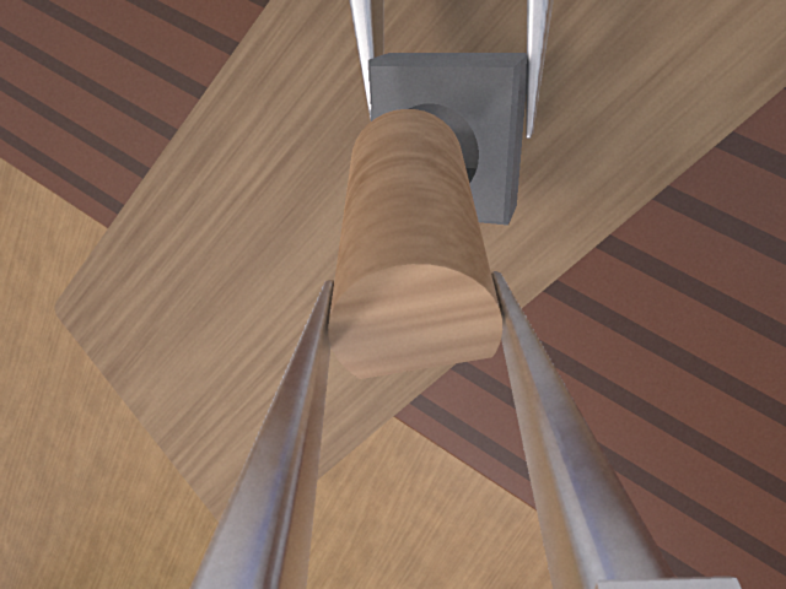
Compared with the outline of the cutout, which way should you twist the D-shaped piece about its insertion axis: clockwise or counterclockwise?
Twist it clockwise.

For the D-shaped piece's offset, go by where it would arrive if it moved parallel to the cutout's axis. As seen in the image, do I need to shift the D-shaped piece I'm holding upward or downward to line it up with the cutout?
downward

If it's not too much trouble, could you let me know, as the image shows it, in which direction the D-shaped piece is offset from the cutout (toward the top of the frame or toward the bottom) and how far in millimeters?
Toward the top of the frame, 5 mm

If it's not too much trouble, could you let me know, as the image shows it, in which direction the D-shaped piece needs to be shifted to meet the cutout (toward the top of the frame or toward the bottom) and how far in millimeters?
Toward the bottom of the frame, 5 mm

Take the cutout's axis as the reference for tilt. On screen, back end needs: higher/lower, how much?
Higher, 8°

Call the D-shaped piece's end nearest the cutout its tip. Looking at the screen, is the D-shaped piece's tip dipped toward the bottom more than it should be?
No

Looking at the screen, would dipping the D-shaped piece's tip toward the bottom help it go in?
Yes

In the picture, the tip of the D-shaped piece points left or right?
left

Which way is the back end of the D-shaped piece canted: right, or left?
It's canted right.

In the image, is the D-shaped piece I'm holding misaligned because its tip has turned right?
No
